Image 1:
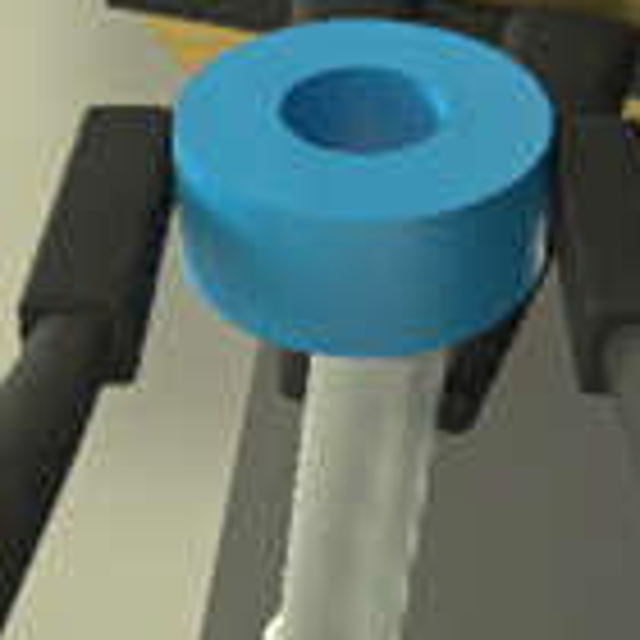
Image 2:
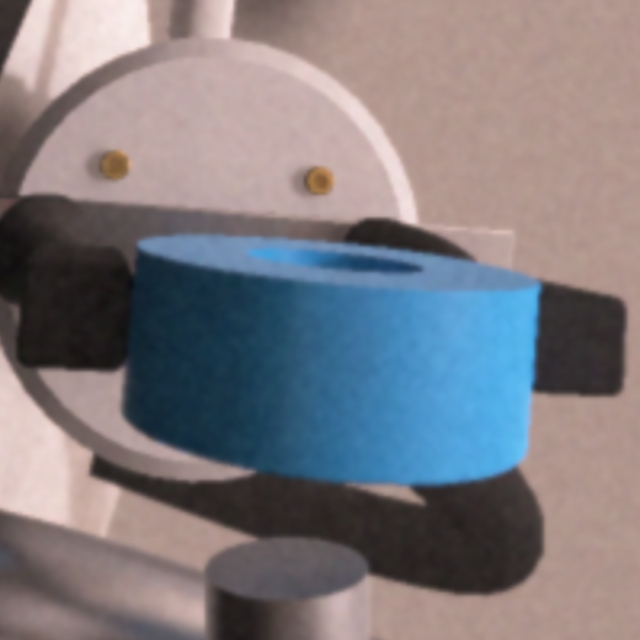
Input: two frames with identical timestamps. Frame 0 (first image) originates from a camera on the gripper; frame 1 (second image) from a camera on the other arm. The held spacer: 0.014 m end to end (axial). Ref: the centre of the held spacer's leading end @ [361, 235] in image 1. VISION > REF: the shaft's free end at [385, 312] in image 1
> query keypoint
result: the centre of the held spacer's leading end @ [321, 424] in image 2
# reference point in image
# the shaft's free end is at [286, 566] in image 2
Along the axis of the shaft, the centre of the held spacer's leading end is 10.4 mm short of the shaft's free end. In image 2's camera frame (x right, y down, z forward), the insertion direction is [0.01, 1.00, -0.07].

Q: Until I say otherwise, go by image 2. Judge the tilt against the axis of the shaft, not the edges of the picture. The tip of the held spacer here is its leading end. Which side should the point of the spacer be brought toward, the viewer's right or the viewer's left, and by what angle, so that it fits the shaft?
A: The viewer's right, 6°
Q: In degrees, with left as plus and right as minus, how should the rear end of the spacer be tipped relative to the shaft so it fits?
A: +6°
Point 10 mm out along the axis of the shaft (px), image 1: [397, 226]
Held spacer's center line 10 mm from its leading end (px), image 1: [362, 142]
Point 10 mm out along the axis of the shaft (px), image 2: [285, 439]
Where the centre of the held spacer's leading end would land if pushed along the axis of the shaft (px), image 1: [349, 326]
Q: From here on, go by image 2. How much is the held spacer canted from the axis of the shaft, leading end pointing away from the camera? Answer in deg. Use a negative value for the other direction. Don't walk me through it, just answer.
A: -1
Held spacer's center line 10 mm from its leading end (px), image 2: [332, 303]
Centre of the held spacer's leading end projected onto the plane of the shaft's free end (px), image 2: [323, 552]
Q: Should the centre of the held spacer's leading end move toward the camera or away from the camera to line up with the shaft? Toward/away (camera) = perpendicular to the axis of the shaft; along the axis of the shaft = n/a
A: Toward
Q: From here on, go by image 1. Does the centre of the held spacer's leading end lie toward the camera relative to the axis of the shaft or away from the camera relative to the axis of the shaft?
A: Toward
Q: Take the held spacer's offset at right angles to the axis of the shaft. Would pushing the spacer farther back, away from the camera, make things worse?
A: No
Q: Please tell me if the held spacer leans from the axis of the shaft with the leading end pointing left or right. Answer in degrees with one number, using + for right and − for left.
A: 6
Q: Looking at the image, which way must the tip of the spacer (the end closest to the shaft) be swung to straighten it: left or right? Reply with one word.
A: left
